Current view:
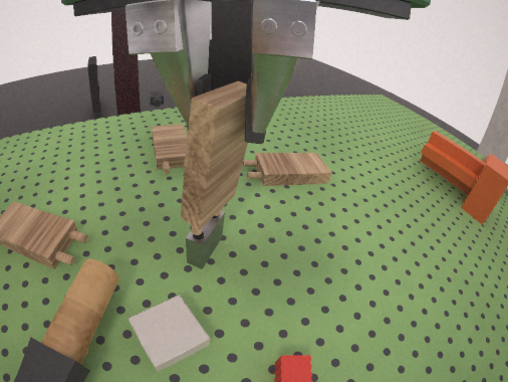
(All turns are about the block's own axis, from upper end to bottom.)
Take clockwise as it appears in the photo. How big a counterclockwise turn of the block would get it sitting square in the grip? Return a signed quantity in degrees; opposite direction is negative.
19
